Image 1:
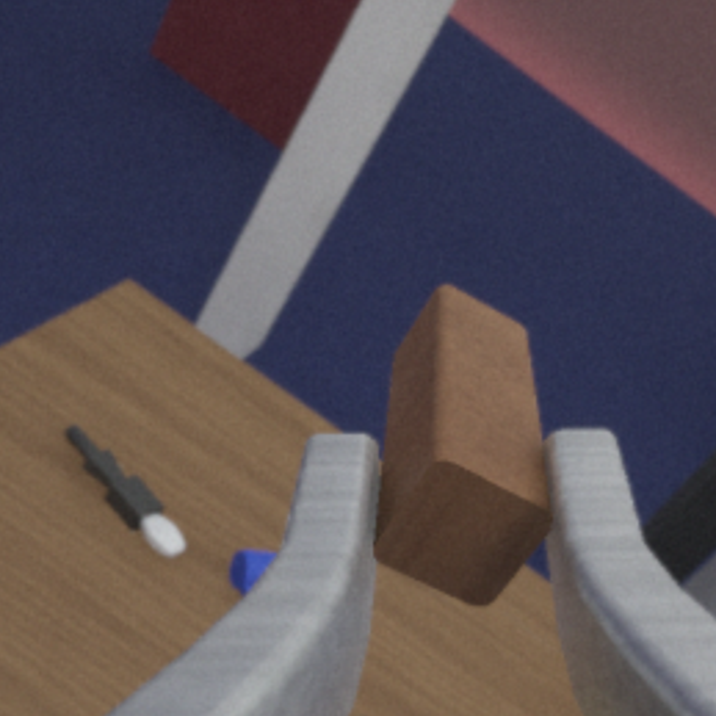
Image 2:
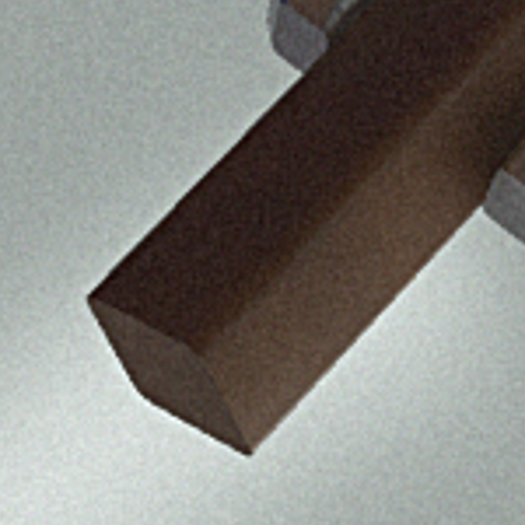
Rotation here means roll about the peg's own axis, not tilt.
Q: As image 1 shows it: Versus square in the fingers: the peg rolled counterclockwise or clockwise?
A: clockwise
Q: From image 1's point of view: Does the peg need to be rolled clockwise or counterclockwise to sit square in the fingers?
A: counterclockwise
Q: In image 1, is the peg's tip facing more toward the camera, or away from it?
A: away
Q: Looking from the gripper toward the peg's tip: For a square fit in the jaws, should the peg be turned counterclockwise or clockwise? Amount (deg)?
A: 32 degrees counterclockwise
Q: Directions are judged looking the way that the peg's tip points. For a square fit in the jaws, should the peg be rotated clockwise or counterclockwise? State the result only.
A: counterclockwise
